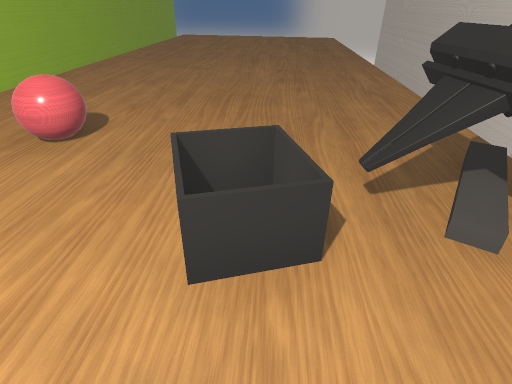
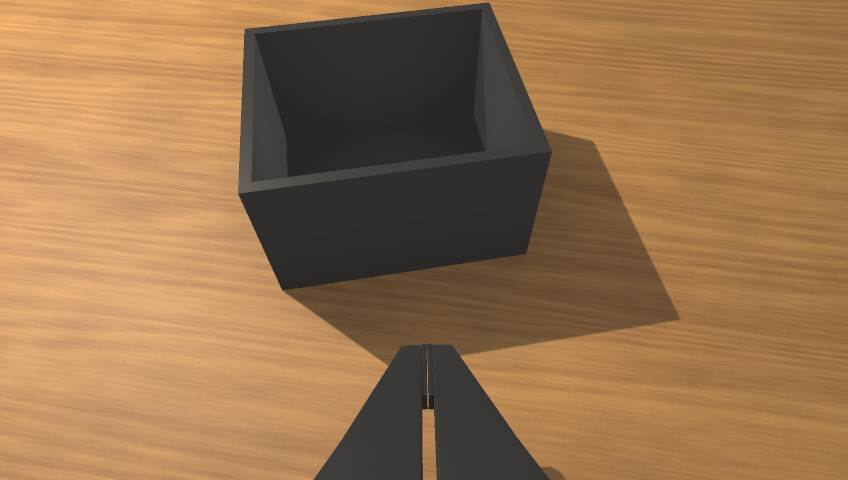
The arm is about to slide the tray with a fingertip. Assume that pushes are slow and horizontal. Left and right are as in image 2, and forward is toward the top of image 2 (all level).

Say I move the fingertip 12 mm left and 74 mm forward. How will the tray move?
It slides along with almost no turn.

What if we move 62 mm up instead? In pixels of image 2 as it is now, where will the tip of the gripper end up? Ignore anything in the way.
(423, 218)

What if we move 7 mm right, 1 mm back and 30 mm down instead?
(447, 388)

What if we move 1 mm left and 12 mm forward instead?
(422, 313)

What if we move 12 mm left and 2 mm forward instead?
(383, 342)

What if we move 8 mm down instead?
(428, 361)

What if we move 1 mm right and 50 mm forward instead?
(428, 212)
